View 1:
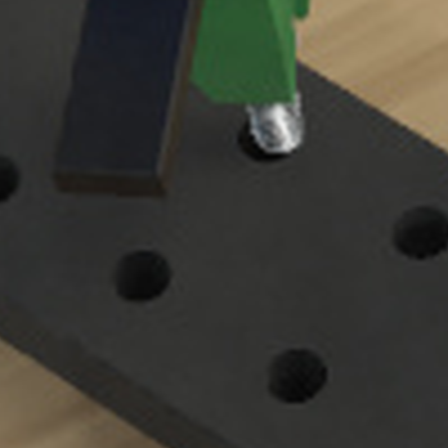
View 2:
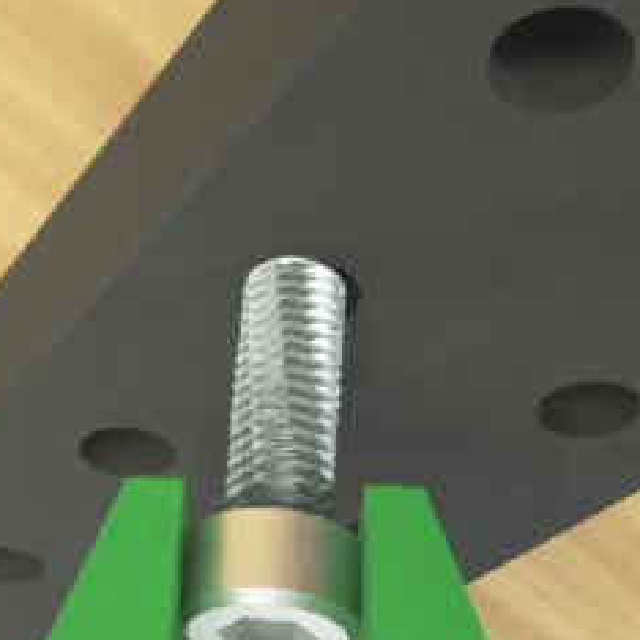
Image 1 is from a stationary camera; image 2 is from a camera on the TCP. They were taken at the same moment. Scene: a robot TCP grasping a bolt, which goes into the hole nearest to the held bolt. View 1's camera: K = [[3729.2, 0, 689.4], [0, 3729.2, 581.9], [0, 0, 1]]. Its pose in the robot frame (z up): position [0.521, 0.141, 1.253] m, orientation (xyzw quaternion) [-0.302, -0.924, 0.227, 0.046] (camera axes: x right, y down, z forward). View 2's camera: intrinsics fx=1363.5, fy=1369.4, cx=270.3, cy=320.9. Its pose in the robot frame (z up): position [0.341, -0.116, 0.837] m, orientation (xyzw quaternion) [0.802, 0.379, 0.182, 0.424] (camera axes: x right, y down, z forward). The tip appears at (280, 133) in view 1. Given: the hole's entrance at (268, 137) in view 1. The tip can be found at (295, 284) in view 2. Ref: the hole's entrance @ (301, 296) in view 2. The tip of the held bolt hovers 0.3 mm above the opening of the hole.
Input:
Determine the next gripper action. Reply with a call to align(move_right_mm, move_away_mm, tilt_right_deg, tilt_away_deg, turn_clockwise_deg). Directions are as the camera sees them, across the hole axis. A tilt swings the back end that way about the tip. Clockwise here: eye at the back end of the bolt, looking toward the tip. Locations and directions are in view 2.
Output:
align(0.5, 2.0, 3, 0, 0)
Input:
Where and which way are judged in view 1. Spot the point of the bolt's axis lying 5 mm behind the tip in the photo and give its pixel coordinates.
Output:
(276, 114)
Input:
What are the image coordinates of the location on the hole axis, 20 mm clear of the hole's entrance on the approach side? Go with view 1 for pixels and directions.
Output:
(247, 62)
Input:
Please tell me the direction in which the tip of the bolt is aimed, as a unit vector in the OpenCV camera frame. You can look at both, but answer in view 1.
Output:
[0.05, 0.49, 0.87]
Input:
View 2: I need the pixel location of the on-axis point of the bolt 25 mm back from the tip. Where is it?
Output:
(272, 579)
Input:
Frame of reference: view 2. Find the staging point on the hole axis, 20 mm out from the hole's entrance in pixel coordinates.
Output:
(297, 523)
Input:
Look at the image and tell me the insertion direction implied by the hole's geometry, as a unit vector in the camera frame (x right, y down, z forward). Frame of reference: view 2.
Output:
[0.03, -0.82, 0.57]
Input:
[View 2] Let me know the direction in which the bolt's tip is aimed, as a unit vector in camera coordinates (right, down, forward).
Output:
[0.07, -0.82, 0.57]
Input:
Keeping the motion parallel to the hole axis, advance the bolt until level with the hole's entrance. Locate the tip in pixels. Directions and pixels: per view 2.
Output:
(295, 281)
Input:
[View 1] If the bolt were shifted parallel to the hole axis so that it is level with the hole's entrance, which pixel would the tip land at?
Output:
(281, 134)
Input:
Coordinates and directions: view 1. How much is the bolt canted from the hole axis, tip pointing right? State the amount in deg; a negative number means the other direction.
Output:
-1
